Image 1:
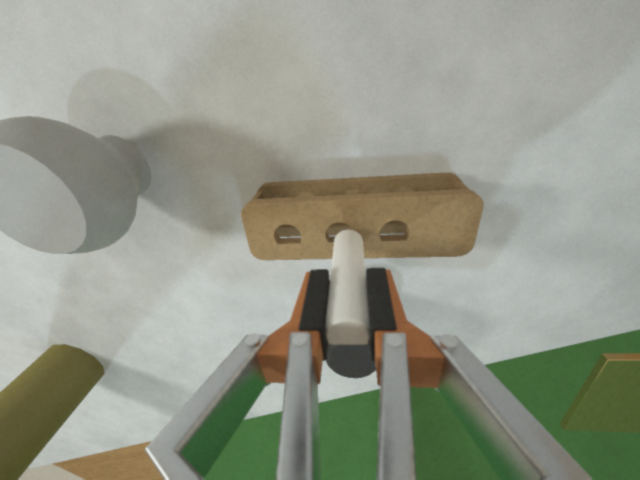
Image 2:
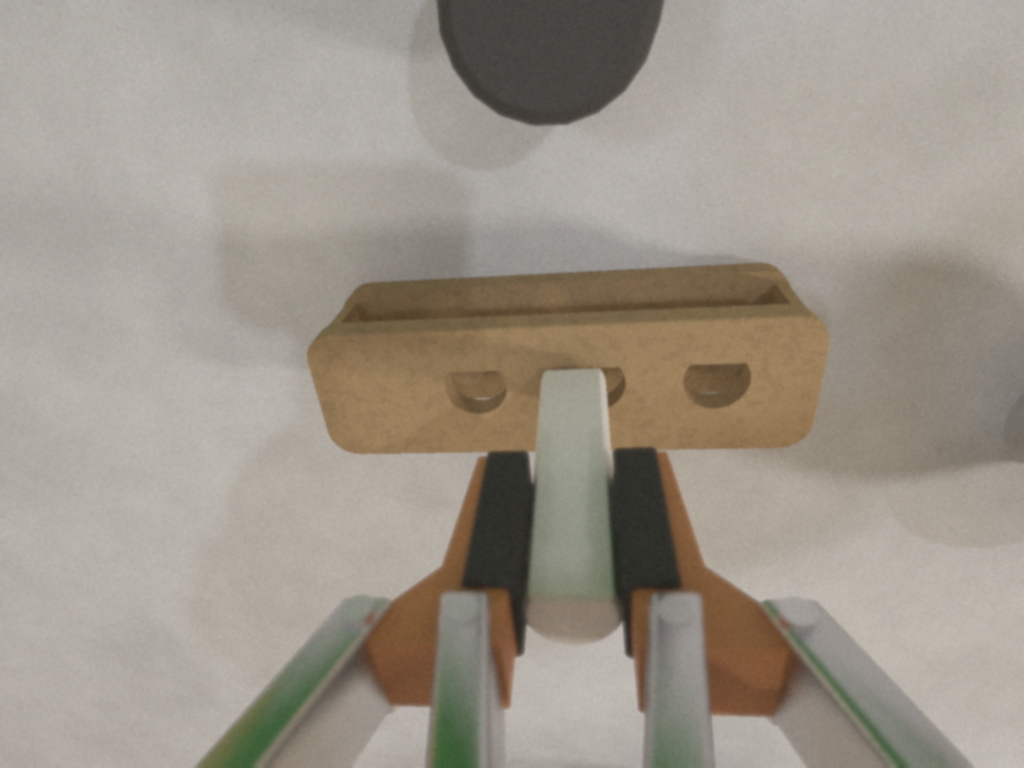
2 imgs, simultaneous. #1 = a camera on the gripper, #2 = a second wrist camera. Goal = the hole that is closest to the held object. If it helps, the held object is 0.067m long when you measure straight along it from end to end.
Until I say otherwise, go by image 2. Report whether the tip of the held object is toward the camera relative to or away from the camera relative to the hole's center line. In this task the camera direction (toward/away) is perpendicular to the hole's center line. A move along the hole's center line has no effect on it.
Toward
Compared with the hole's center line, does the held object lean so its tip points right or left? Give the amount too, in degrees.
0°
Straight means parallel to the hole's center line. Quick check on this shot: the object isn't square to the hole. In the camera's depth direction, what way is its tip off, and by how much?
Toward the camera, 2°
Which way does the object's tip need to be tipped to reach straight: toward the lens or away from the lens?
Away from the lens, by 2°.
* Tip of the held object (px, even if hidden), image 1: [348, 241]
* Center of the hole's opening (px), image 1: [339, 235]
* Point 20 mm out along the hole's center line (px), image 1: [338, 255]
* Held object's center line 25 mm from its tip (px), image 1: [348, 267]
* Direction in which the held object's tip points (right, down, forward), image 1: [0.10, -0.48, 0.87]
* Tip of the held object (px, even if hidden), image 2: [573, 383]
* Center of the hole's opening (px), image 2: [593, 384]
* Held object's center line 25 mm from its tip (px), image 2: [572, 447]
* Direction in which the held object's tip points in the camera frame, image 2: [0.09, -0.54, 0.84]
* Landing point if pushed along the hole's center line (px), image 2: [573, 376]
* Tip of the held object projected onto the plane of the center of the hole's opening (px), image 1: [348, 238]
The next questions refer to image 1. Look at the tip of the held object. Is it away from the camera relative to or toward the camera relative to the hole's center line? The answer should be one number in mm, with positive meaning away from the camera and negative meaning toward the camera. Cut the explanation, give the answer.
2
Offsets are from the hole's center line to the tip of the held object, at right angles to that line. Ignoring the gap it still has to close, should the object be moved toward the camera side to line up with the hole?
Yes
